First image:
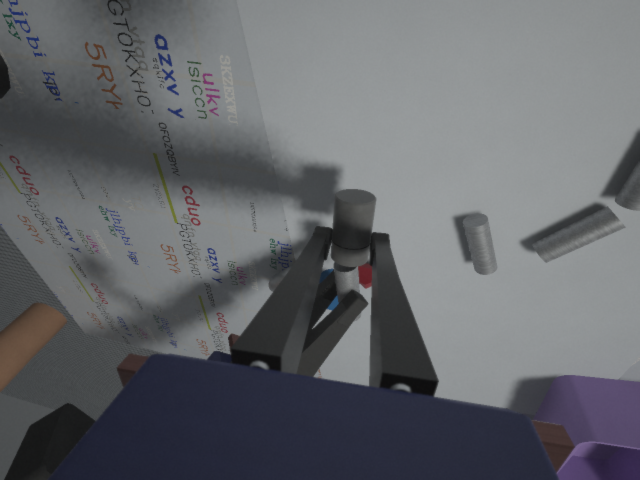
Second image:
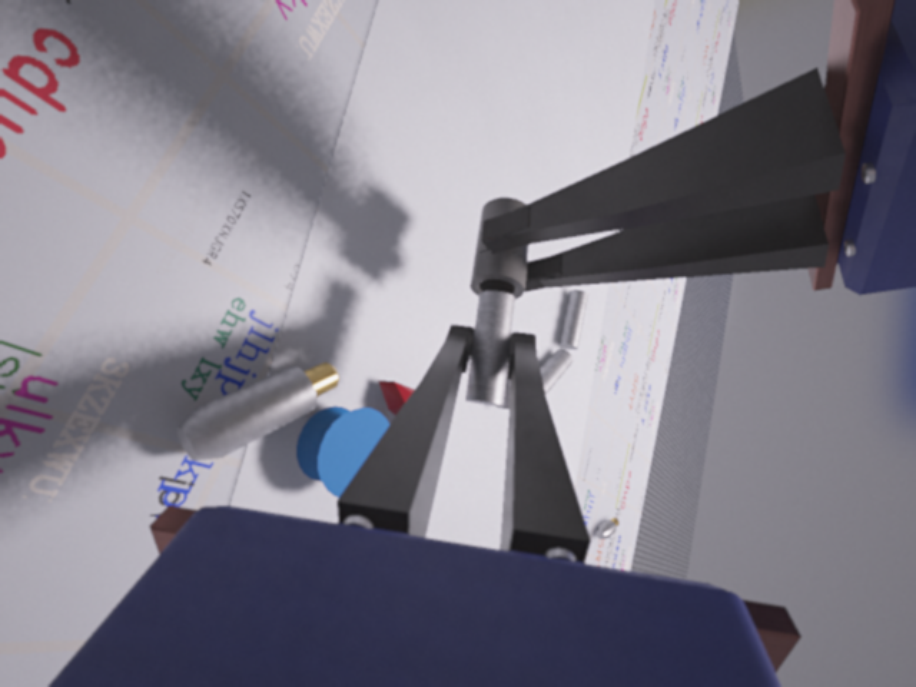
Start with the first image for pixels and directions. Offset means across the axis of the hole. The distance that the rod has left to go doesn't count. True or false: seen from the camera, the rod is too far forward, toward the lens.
True

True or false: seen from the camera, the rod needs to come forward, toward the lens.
False

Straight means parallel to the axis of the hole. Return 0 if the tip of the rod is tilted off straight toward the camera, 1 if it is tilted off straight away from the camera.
0

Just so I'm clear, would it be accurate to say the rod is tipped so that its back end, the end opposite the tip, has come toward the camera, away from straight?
No

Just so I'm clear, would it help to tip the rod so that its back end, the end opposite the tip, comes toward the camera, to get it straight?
Yes

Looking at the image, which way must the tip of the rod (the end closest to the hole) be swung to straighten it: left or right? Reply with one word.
right

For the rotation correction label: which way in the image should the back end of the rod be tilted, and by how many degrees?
Left, 9°

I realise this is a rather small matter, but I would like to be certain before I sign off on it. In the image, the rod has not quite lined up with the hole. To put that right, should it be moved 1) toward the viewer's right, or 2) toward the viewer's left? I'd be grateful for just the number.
1

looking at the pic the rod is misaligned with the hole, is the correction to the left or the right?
to the right

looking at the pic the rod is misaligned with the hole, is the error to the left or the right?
to the left
